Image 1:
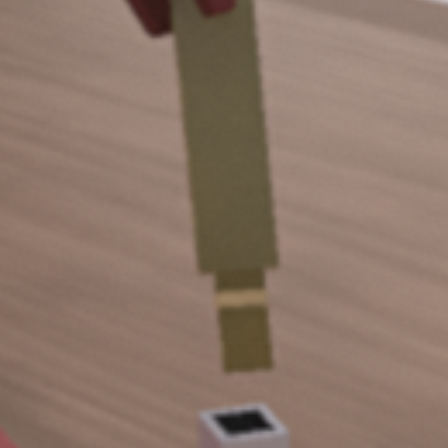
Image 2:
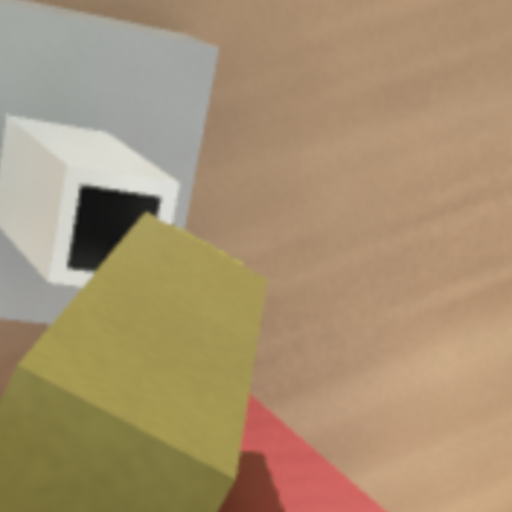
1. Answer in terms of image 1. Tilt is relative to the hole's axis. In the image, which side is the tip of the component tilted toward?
Right
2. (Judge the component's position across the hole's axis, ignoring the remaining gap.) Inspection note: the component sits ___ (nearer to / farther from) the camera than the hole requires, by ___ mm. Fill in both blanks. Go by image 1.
Nearer to, 4.1 mm
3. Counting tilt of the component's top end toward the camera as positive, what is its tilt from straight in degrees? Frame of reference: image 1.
-23°
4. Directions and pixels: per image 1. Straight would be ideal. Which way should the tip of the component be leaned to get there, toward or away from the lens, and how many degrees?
Away from the lens, 23°
